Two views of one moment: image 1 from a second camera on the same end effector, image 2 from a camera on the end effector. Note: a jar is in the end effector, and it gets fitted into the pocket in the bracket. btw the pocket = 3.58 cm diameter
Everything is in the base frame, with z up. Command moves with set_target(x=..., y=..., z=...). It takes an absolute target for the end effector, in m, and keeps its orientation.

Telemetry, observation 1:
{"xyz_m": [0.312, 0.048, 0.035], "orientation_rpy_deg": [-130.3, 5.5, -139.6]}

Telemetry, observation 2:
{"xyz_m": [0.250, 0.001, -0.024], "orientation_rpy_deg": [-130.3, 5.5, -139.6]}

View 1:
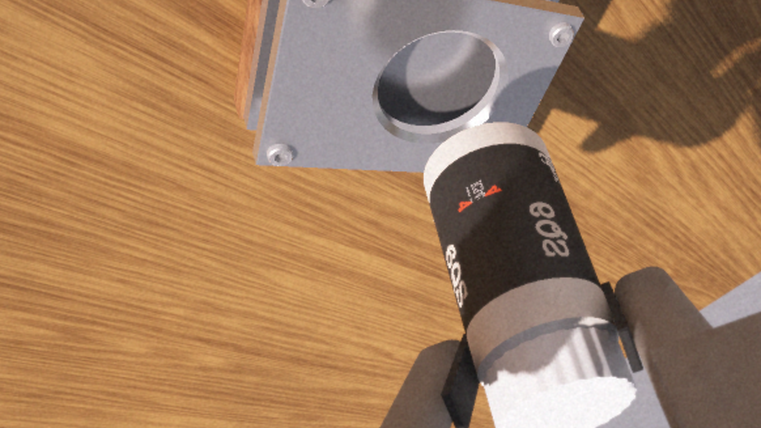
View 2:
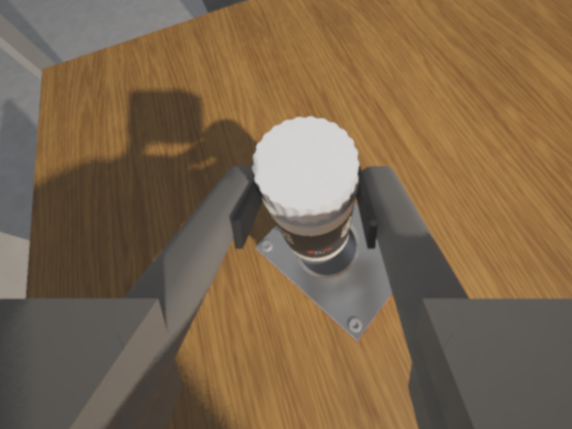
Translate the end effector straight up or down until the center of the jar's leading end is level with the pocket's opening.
set_target(x=0.250, y=0.001, z=-0.054)
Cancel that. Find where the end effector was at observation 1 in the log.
[0.312, 0.048, 0.035]
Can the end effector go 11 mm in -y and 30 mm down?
set_target(x=0.250, y=-0.010, z=-0.054)
